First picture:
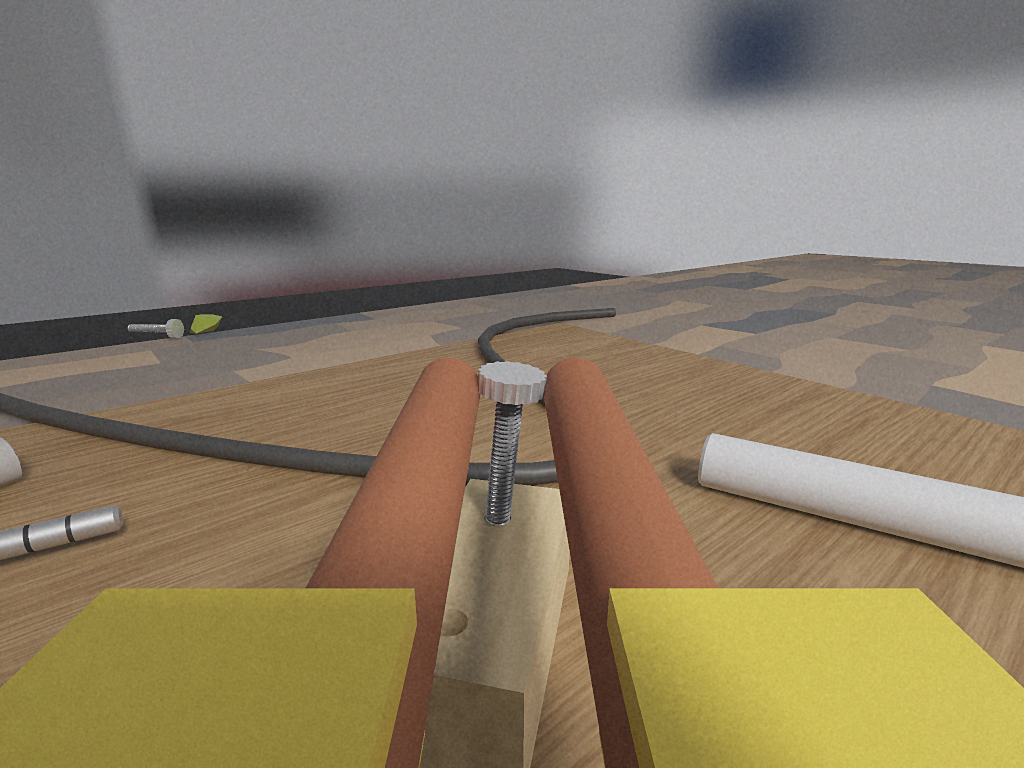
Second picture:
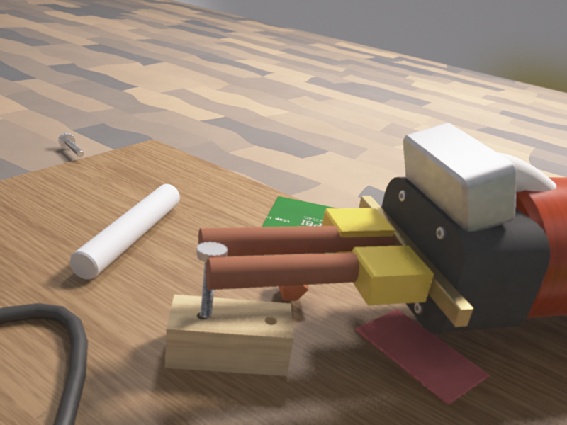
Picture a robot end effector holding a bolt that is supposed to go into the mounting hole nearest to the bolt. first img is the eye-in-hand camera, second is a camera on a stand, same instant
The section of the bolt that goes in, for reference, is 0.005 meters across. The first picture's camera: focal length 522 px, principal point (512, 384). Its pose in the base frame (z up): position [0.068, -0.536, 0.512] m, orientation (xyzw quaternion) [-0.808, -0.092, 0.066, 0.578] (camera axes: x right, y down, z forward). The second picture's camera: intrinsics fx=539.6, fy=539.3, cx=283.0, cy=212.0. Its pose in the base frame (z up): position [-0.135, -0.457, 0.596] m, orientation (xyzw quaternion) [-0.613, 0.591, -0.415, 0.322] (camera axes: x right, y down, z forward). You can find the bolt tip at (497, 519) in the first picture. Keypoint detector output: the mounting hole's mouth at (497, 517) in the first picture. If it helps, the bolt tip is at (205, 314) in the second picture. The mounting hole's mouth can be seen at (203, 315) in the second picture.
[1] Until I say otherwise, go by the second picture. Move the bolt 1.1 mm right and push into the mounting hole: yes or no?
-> No. That move goes the wrong way. Tilt the bolt's rear end 5.8° closer to the camera, pivoting on its tip. Move the bolt 1.1 mm left. Then slide it straight in.
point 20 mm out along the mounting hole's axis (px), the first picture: (496, 424)
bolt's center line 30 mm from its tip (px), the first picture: (512, 375)
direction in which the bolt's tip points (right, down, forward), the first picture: [-0.10, 0.93, 0.35]
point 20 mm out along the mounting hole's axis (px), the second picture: (206, 275)
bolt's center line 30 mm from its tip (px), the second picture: (212, 249)
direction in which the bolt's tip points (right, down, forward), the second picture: [-0.13, 0.93, 0.35]
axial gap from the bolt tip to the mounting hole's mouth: 0.4 mm
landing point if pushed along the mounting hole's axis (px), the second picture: (205, 315)
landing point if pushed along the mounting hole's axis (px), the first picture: (497, 520)
